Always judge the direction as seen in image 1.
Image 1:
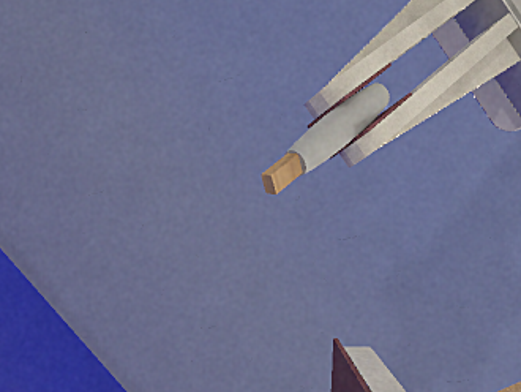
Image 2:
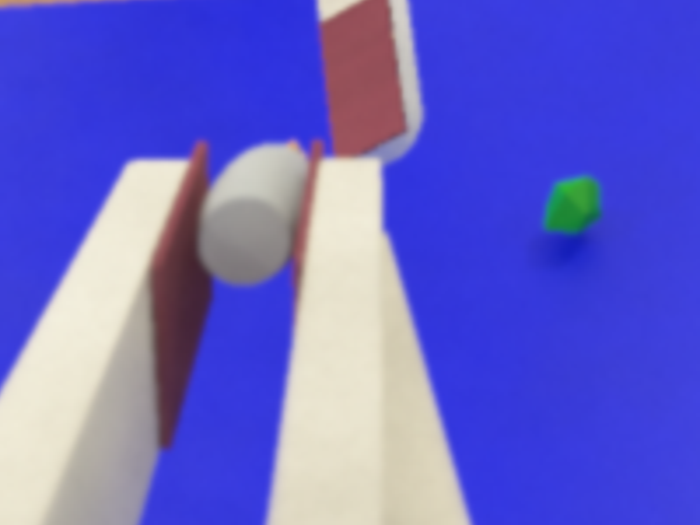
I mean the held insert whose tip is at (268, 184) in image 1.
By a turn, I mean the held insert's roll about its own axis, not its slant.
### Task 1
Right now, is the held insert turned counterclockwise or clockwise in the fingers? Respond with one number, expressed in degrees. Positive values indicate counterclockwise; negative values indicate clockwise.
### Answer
-31
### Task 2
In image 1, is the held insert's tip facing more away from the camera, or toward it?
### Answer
Toward
